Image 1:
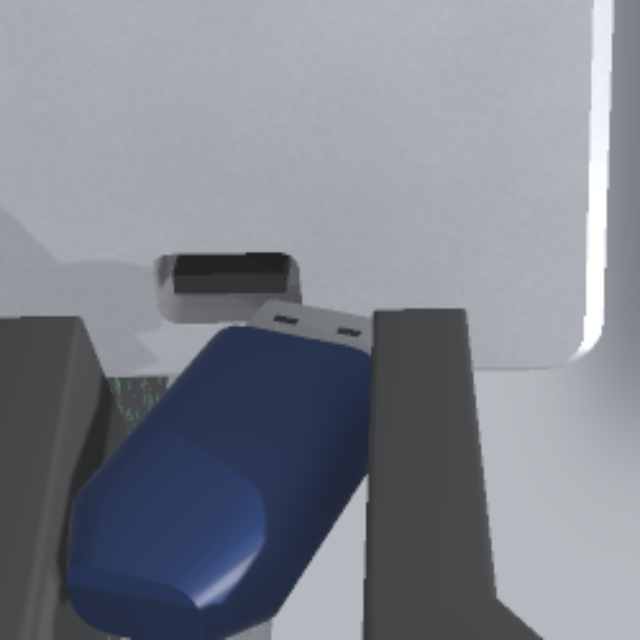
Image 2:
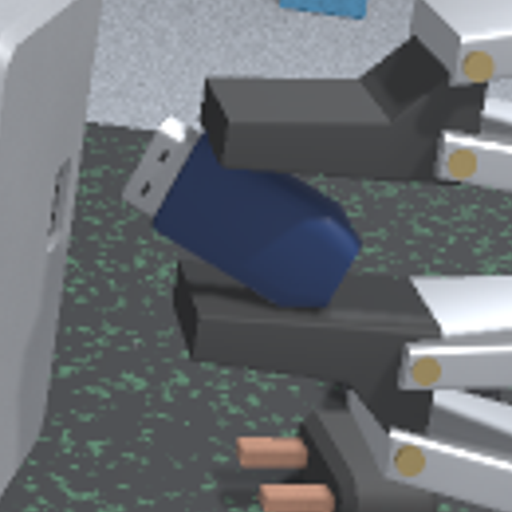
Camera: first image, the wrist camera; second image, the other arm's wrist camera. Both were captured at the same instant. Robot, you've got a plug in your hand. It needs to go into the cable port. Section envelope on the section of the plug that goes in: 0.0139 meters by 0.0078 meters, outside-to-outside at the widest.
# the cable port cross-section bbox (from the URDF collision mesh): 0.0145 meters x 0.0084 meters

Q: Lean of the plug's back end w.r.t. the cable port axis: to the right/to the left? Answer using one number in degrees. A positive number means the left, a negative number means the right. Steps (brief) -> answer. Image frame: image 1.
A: Tip at [333, 343]
30 mm back along its center line: [173, 557]
If it were straight, that would be at [305, 578]
The difference has a component of 133.1 px to the left
At about 13.2 px/mm, that's 133.1 / 13.2 = 10.1 mm
Its back end leans asin(10.1 / 30) = 20° that way, so its tip points to the right
Final answer: 20

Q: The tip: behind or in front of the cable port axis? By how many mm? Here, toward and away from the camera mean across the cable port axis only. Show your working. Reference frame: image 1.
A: Image 1: tip at [333, 343], cable port at [228, 288]
Image 2: tip at [144, 155], cable port at [59, 204]
Let g be the gap along the axis, d the offset away from image 1's camera, and s the offset to the right in image 1
s ≈ 10.8 mm
In image 1 it looks 2.9 mm out along the axis: 0.58 g + 0.81 d - 0.05 s = 2.9
In image 2 it looks 11.3 mm out along the axis: 0.98 g + 0.21 d - 0.03 s = 11.3
Solving: g = 12.9 mm, d = -5.0 mm
Final answer: in front, 5.0 mm

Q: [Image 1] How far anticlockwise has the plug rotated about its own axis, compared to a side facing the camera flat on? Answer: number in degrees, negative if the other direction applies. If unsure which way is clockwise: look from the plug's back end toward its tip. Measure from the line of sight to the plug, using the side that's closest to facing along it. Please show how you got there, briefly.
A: Across its tip, its midline runs from [265, 330] to [404, 357]
Square to the camera, that would run from [272, 298] to [394, 388]
So it's rolled about 33° anticlockwise
Final answer: 33

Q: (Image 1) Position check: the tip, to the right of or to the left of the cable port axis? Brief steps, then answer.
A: Tip at [333, 343], cable port at [228, 288]
Gap along the axis ≈ 13.0 mm
Pushed straight in, it lands at [343, 265]
Its miss has a component of 109.5 px to the right
Scale that way ≈ 10.15 px/mm
Offset = 109.5 / 10.15 = 10.8 mm
Final answer: right

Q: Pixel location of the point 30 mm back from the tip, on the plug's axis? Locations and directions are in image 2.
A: [311, 255]

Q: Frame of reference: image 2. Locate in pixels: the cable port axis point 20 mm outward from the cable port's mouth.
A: [181, 229]

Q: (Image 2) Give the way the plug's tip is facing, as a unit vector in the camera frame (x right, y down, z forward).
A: [-0.86, -0.50, 0.11]

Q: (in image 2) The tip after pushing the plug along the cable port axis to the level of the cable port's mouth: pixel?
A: [64, 139]

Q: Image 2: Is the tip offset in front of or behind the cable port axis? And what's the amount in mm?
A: in front, 6.4 mm

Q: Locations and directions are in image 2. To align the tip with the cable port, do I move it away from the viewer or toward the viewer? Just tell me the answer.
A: away
